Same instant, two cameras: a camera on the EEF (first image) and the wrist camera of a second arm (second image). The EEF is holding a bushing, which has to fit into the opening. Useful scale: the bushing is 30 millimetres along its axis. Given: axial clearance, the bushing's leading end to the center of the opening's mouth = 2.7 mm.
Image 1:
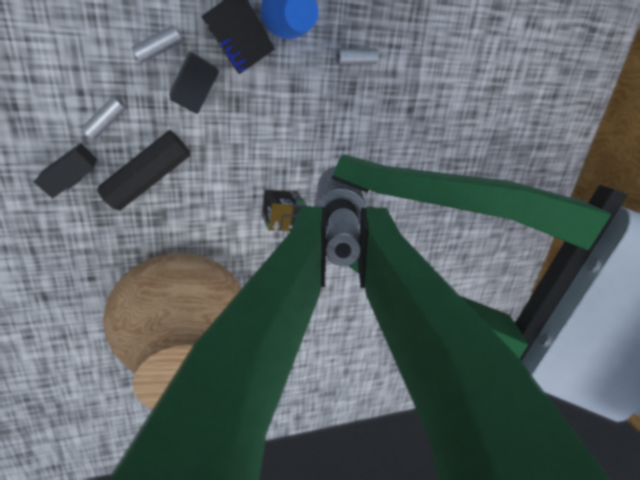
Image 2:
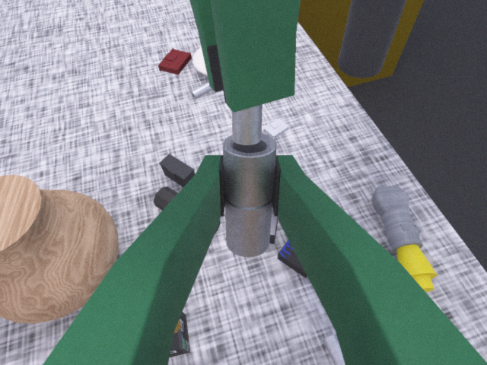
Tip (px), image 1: [343, 222]
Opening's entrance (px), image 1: [340, 216]
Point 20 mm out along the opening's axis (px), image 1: [341, 232]
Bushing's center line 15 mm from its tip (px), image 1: [343, 235]
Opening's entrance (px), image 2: [249, 143]
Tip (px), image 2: [246, 138]
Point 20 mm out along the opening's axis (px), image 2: [250, 91]
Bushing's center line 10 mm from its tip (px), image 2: [247, 113]
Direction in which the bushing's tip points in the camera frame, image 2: [0.01, 0.83, 0.56]
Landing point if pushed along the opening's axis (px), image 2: [246, 145]
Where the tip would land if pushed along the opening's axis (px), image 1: [343, 220]
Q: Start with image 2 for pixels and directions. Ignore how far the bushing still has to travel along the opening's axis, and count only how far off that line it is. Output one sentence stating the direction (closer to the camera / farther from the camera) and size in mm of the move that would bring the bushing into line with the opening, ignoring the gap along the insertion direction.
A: Move it 2 mm farther from the camera.
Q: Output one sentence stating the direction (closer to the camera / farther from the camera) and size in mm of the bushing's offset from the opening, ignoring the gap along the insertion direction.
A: The bushing is 2 mm closer to the camera.
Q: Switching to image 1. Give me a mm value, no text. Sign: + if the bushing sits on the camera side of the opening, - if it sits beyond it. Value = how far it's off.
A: -2
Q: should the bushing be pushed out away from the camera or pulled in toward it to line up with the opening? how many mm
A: pulled in toward the camera, 2 mm
